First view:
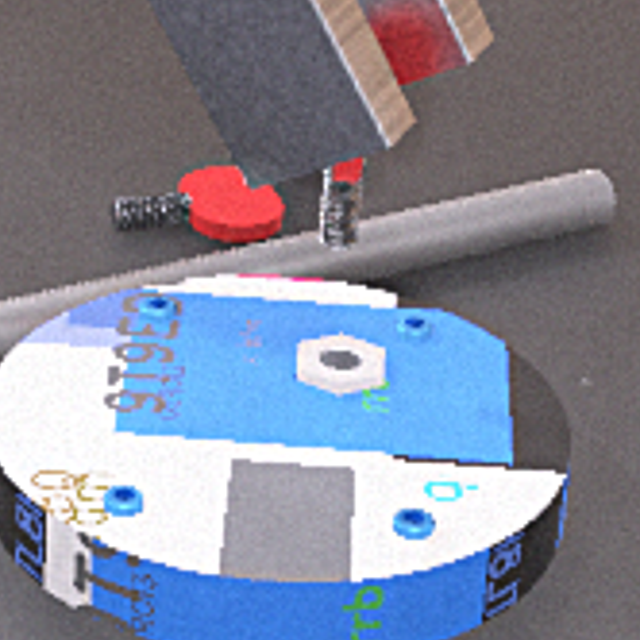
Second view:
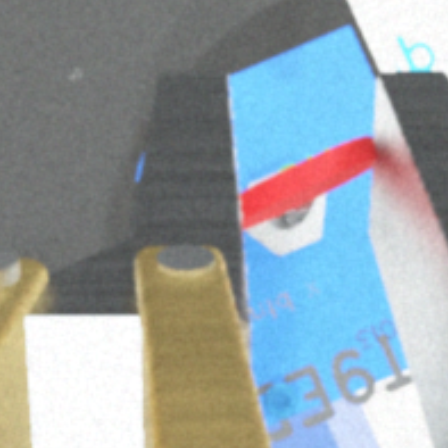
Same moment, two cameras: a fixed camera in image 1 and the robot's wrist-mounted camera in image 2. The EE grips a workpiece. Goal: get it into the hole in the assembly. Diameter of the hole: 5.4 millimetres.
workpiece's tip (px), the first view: x=337, y=239
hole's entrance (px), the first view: x=340, y=358
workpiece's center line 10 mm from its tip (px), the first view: x=344, y=172
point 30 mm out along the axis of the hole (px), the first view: x=356, y=151
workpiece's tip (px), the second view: x=290, y=207
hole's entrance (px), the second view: x=284, y=210
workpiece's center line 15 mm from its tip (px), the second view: x=299, y=188
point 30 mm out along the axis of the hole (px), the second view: x=287, y=185
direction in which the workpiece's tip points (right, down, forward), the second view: [-0.01, 0.18, 0.98]
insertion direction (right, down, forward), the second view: [0.05, 0.13, 0.99]
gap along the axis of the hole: 17.4 mm
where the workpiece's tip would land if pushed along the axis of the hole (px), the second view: x=288, y=220
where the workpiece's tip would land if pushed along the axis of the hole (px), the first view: x=329, y=357
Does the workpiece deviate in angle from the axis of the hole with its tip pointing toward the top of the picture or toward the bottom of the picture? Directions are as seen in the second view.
down
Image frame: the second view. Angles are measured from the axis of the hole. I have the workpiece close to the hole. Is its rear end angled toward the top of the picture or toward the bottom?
Top
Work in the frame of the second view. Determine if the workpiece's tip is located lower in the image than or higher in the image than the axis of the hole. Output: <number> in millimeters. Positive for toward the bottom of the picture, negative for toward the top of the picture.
1.4
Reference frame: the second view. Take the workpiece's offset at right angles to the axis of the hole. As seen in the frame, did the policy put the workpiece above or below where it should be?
Below
